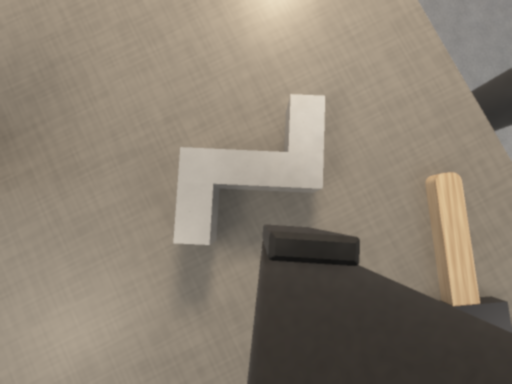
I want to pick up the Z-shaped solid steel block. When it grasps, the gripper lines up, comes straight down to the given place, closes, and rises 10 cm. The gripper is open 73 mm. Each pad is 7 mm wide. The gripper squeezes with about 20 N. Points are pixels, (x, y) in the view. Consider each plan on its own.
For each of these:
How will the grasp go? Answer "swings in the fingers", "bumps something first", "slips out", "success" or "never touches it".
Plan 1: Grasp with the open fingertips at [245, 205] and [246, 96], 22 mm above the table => success
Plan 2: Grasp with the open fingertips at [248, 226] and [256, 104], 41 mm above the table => never touches it
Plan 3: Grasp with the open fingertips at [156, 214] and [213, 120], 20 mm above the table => slips out
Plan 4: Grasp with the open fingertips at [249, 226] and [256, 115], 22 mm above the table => success
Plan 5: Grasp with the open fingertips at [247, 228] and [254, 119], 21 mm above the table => success
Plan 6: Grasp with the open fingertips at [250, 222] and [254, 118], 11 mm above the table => success
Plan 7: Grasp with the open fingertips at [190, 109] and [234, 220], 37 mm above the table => never touches it
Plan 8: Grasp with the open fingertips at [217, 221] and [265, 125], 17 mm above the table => bumps something first
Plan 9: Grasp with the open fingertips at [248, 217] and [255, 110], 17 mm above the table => success
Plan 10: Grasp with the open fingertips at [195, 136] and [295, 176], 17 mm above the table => bumps something first
